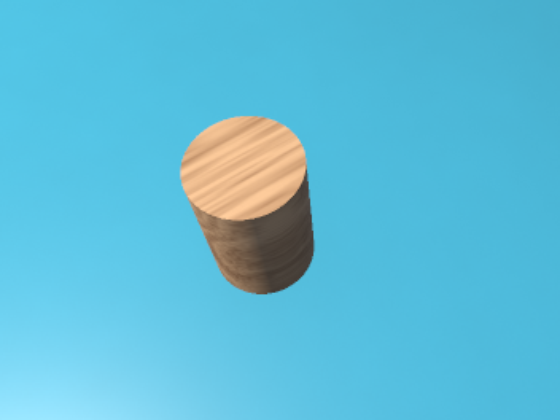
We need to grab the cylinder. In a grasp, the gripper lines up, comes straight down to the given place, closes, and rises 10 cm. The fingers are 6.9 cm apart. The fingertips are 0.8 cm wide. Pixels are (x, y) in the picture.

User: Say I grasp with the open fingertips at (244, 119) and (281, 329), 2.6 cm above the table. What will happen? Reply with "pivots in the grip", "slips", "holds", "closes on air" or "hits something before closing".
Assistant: holds
